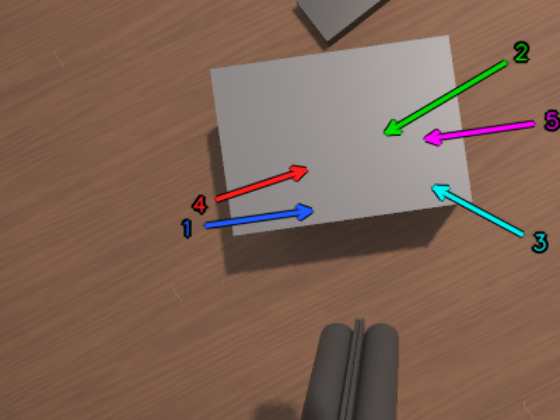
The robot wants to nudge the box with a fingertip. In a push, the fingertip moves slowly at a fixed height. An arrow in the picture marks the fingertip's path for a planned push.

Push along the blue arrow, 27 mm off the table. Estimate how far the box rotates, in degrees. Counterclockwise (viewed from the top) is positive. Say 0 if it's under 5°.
17
